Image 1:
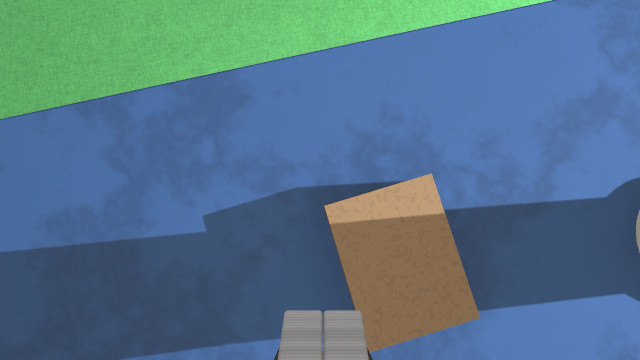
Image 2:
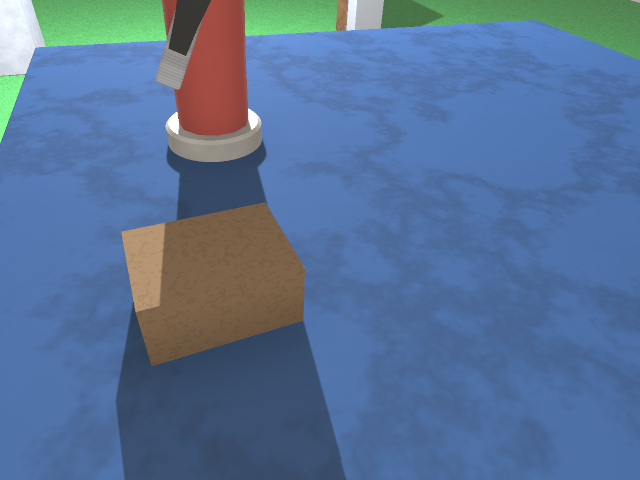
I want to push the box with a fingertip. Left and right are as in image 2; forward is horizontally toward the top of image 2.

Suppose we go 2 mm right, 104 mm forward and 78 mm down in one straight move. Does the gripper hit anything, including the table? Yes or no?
No
